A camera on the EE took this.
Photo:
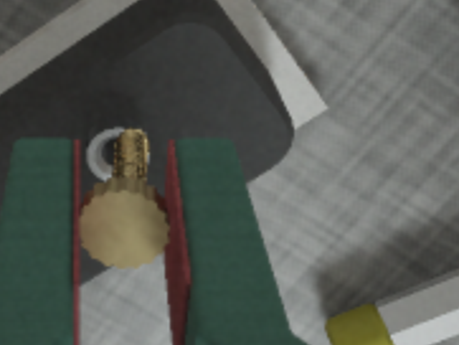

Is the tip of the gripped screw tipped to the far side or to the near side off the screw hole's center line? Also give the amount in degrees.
0°
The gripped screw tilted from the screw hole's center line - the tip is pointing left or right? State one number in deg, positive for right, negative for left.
6
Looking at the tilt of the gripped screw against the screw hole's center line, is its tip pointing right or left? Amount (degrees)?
6° right
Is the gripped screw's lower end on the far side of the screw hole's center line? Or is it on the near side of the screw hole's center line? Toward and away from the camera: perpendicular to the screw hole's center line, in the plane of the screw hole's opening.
near side
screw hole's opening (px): x=118, y=156
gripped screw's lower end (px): x=132, y=142
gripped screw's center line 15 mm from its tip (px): x=126, y=198
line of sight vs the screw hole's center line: 30°
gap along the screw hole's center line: 4.1 mm
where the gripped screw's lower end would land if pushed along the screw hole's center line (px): x=131, y=129
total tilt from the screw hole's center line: 6°
